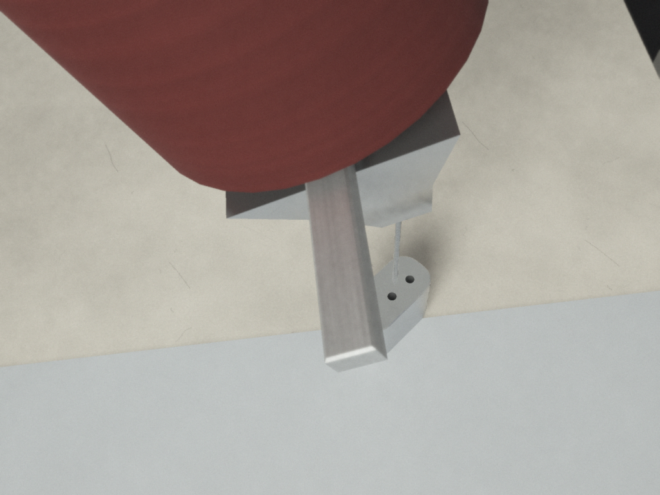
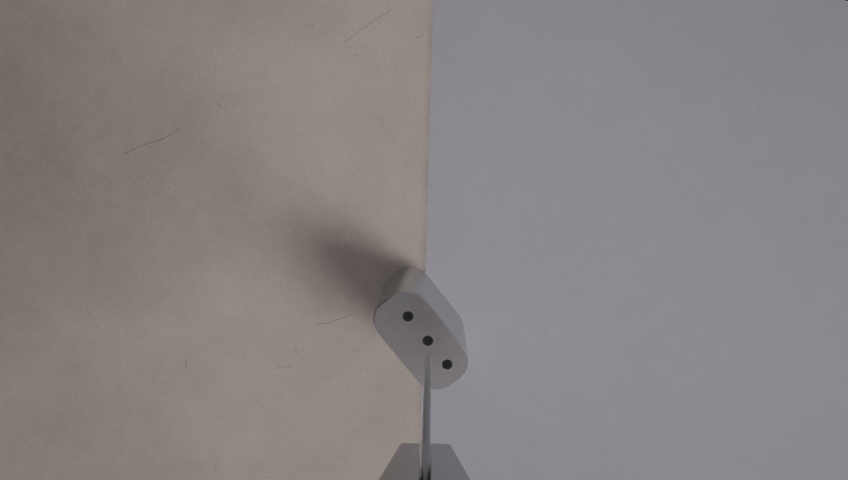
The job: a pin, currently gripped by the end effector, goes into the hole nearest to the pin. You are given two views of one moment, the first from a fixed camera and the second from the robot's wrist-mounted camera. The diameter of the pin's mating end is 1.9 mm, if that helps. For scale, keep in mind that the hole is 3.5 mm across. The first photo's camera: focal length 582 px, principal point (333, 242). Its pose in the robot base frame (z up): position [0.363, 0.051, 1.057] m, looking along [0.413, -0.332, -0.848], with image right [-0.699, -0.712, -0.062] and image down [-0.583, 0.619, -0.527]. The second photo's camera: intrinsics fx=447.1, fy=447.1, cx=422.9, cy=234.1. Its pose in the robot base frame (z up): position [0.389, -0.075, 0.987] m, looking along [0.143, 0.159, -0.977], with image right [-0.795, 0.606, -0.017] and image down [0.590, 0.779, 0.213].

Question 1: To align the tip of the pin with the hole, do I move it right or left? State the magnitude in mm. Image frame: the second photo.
Left, 0.2 mm
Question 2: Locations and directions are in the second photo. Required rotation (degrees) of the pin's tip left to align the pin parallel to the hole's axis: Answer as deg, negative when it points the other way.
0
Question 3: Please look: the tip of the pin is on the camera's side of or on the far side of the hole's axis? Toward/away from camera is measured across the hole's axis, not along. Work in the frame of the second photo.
Camera's side
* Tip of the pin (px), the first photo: (394, 284)
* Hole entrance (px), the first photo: (392, 296)
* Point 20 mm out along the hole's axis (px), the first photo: (393, 270)
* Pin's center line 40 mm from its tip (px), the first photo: (398, 223)
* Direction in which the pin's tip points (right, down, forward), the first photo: [0.06, 0.53, 0.85]
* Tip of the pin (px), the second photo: (428, 353)
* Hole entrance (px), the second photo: (427, 340)
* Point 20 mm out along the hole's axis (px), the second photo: (427, 373)
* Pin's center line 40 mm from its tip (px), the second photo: (426, 445)
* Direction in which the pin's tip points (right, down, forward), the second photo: [0.02, -0.21, 0.98]
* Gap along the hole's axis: 9.9 mm
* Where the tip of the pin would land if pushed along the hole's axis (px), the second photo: (428, 338)
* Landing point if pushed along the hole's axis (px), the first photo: (393, 296)
